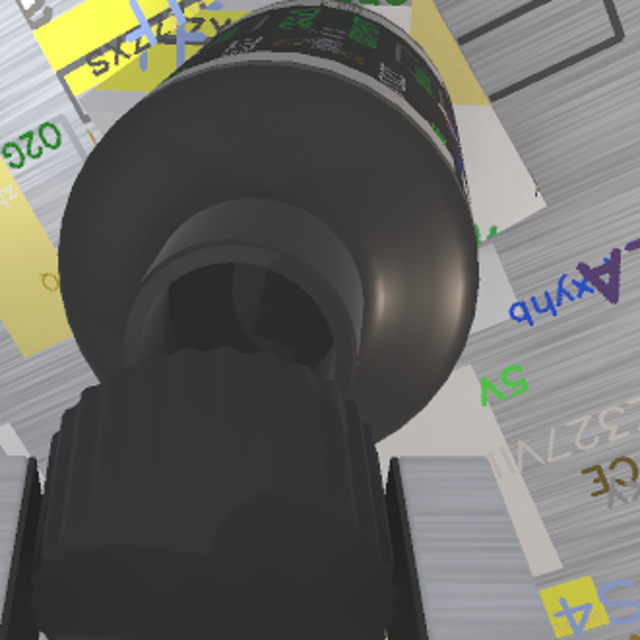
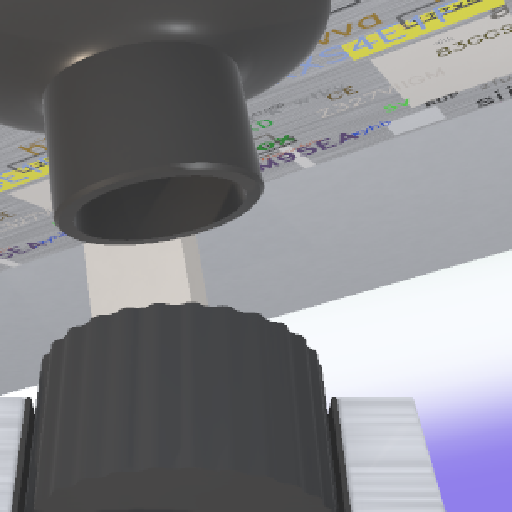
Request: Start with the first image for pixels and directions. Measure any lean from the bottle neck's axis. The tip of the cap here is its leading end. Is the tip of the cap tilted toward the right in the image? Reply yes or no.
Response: no

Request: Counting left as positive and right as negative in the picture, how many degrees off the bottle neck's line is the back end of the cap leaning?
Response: -13°

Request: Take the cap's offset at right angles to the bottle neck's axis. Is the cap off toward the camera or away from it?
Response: away

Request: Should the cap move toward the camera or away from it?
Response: toward

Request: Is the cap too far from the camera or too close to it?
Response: Too far from the camera, by 3 mm.

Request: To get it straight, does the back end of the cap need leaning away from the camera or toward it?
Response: Toward the camera

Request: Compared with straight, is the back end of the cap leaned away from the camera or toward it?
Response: Away from the camera

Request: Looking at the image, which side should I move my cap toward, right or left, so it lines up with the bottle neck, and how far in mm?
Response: Left, 2 mm
